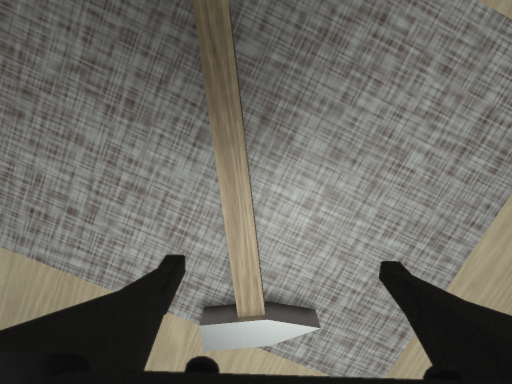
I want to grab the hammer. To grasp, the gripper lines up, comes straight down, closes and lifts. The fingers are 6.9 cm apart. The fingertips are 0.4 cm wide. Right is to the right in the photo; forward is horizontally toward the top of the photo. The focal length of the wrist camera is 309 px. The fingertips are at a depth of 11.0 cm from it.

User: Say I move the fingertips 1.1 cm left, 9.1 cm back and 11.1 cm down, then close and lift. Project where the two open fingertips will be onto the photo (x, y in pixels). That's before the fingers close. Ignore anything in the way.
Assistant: [211, 302] and [300, 304]

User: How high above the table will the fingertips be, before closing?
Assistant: 1.0 cm

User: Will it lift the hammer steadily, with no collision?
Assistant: Yes

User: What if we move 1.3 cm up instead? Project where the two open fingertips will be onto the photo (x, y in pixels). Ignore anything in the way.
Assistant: [176, 283] and [394, 290]

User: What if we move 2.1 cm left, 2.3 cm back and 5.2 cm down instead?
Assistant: [172, 256] and [300, 260]

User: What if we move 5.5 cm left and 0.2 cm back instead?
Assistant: [33, 269] and [224, 275]
